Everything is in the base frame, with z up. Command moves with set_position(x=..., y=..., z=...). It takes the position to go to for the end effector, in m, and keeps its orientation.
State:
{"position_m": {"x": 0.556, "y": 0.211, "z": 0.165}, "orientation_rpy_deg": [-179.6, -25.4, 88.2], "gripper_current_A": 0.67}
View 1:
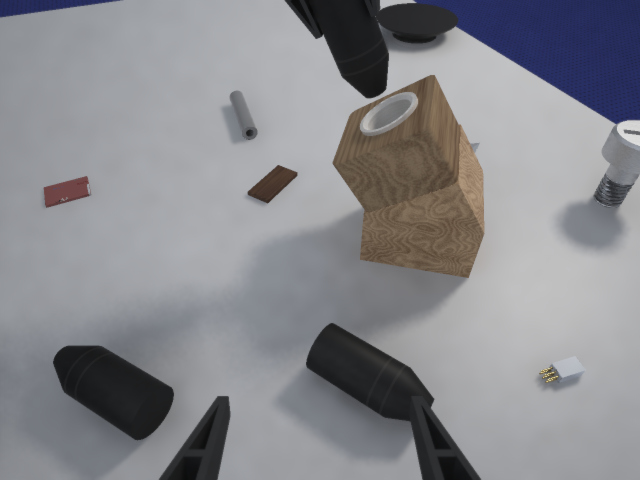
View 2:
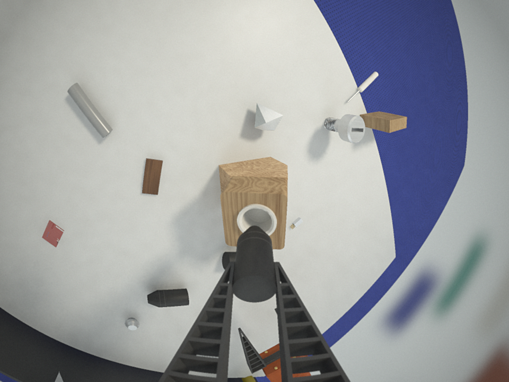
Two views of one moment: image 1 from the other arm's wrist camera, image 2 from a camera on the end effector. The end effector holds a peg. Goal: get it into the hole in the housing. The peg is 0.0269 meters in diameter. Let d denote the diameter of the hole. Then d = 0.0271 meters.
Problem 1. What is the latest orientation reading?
[-179.6, -25.4, 88.2]
